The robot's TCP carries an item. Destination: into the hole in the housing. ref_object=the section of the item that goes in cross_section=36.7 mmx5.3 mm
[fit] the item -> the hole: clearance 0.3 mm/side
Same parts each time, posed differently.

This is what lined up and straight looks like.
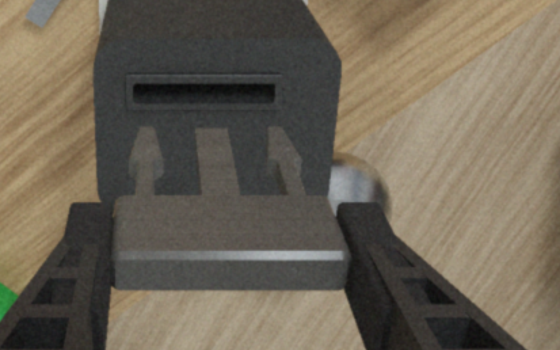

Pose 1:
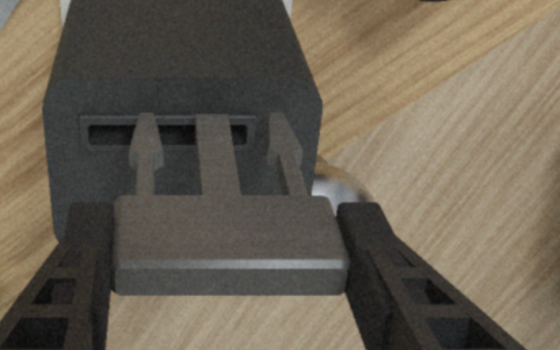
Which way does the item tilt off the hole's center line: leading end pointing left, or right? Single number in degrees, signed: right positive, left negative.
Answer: 0
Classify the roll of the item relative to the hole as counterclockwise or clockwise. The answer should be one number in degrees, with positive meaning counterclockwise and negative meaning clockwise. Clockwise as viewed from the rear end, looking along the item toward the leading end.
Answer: 0
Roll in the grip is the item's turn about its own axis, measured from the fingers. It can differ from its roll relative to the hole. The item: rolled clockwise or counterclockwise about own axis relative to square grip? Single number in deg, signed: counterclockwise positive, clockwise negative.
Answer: 0
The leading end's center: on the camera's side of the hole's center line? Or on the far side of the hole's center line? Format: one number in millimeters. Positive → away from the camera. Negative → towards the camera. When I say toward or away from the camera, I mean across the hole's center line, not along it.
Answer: -4.1
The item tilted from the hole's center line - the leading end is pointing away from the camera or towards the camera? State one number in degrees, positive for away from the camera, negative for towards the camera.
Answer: 0
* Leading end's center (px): [211, 122]
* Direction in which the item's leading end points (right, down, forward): [0.00, -0.47, 0.88]
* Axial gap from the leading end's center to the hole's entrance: 2.0 mm

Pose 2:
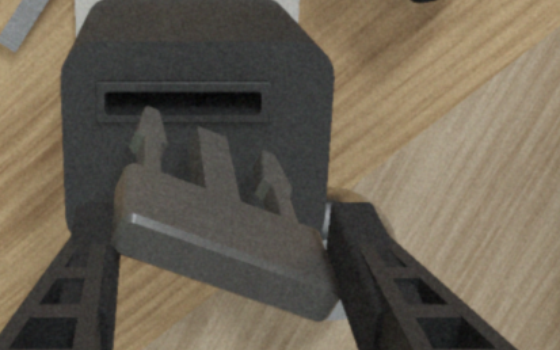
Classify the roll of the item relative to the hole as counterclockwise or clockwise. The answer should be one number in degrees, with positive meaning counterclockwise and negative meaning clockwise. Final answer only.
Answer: -23
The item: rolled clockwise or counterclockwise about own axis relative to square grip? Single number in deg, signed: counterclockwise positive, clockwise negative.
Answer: -23
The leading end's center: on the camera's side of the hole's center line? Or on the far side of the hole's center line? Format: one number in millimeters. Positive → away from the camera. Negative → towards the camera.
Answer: 7.6
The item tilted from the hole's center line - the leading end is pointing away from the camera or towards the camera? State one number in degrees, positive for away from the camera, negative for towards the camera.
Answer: -6
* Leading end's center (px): [207, 140]
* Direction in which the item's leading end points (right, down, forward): [-0.01, -0.35, 0.94]
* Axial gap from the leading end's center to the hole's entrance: 6.2 mm

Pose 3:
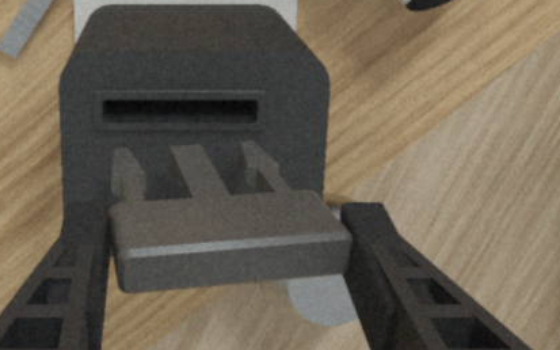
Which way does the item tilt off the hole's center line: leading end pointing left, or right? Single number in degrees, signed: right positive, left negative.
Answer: -9
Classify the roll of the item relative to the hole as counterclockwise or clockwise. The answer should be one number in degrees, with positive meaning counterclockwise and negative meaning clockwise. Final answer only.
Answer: 0
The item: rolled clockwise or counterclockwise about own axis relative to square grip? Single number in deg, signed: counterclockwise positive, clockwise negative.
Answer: 0
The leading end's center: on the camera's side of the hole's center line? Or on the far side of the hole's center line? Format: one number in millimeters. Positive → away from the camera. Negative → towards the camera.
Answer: 8.2
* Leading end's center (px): [184, 154]
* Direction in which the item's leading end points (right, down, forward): [-0.15, -0.24, 0.96]
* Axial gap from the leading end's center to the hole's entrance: 7.4 mm
